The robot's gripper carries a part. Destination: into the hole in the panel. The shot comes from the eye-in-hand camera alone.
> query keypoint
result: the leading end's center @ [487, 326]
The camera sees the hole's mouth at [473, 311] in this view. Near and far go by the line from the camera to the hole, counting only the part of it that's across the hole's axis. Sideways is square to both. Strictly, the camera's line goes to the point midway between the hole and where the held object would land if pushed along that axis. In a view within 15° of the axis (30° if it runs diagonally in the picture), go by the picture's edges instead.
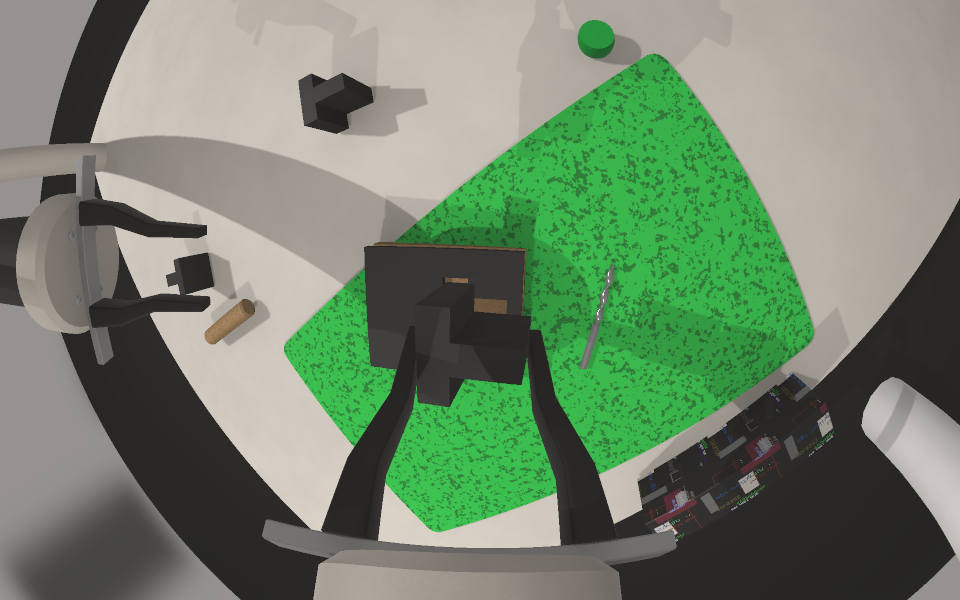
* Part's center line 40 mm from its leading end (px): [467, 362]
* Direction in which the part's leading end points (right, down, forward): [0.19, -0.24, 0.95]
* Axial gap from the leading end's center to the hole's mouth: 70.6 mm
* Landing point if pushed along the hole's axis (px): [502, 291]
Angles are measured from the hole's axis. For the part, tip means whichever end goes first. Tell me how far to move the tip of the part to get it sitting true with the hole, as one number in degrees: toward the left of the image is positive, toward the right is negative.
2.2°
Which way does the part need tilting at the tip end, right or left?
Left
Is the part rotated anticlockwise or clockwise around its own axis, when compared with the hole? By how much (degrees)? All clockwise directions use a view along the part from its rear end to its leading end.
Clockwise, 0.3°
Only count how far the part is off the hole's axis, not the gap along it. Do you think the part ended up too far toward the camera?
Yes
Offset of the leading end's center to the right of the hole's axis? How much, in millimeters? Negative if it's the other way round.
+10.2
